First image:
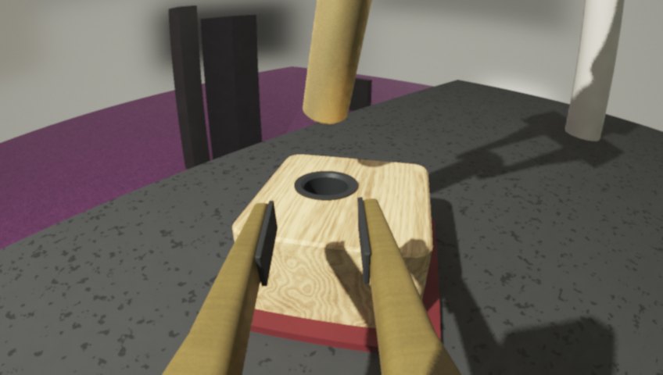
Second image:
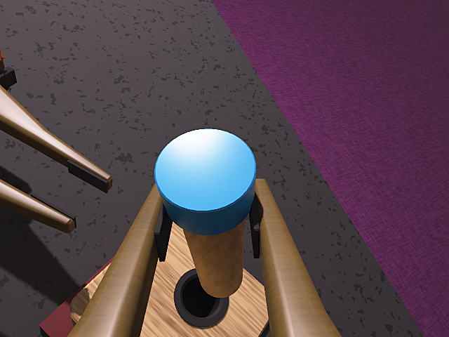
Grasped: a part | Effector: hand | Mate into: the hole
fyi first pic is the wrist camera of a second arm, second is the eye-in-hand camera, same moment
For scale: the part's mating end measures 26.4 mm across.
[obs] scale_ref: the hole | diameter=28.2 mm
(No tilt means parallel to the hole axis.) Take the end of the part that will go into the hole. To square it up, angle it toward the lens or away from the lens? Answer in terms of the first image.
Toward the lens
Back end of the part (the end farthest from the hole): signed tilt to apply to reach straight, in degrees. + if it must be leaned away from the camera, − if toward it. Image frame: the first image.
19°
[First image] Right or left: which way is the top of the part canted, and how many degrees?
Right, 8 degrees
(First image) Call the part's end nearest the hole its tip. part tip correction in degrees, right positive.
8
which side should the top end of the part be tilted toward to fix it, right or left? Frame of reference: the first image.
left
